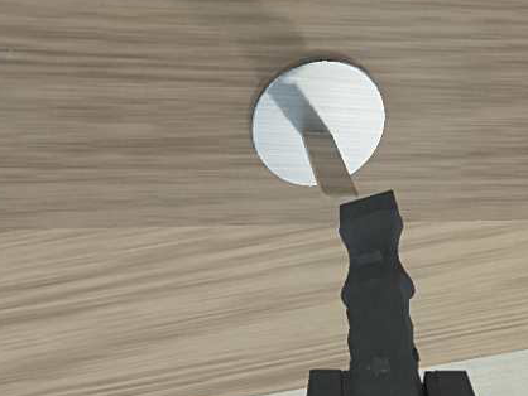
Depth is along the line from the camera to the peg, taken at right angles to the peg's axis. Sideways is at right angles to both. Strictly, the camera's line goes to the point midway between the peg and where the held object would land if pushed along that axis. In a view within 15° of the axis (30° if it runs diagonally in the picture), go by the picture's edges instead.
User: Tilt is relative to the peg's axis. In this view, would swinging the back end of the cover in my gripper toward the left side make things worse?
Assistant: Yes
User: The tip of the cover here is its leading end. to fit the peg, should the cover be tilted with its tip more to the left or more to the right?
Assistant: left
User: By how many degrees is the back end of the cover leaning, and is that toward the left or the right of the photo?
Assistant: 10.6°, toward the left.
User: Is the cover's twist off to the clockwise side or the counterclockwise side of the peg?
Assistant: counterclockwise
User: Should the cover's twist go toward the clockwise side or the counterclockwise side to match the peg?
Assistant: clockwise
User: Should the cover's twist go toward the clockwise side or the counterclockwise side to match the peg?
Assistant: clockwise
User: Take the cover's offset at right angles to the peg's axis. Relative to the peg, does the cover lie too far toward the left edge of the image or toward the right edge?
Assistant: It lies too far toward the right edge.
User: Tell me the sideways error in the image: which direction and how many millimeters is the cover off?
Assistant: Right, 8.2 mm
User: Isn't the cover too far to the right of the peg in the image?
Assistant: Yes
